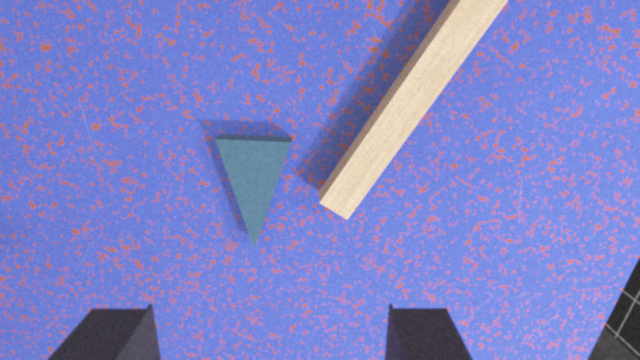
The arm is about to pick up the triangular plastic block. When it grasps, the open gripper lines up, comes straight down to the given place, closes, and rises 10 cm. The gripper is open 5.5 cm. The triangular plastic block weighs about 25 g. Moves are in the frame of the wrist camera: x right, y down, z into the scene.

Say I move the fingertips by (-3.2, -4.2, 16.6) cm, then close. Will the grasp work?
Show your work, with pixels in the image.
Open fingertips: (216, 173) and (297, 173)
Their height above the table: 0.3 cm
Way in: clear.
The fingers overlap it by 1.2 cm from their tips.
Width at the pads: 3.7 cm
Once gripped, the pads press on it about 15° from head-on.
Weight: about 25 g
Center of mass: (255, 175), 0.1 cm horizontally from the middle of where it's gripped
The pads can hold that.
Answer: Yes

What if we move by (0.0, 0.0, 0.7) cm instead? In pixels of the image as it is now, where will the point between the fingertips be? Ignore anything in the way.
(275, 326)

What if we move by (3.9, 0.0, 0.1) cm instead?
(431, 335)

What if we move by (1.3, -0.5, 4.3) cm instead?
(324, 272)

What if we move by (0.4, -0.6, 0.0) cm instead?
(288, 310)
